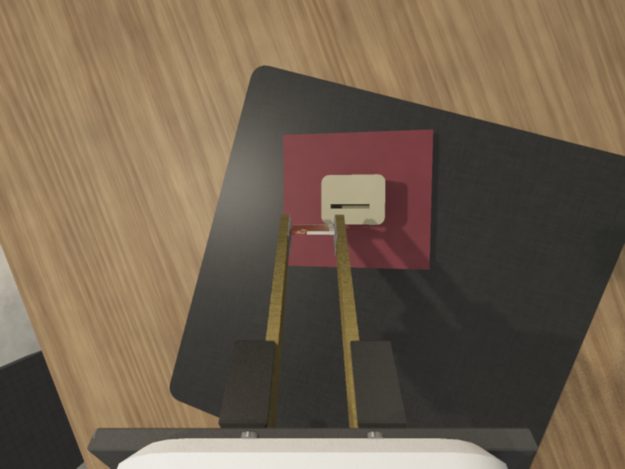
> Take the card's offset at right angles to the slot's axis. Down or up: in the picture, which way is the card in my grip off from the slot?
down
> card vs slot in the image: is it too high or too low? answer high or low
low
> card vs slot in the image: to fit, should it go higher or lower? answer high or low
high
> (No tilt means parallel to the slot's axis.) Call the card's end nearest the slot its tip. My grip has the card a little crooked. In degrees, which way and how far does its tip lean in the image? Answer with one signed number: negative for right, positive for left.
8°
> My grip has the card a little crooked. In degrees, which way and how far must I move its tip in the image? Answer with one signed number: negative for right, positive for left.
-8°
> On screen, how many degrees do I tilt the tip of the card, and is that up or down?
4°, down
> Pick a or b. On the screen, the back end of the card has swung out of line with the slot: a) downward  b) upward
a
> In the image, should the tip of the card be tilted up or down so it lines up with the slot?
down
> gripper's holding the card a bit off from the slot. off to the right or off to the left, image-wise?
to the left
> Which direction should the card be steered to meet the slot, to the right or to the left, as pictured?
It should be steered to the right.
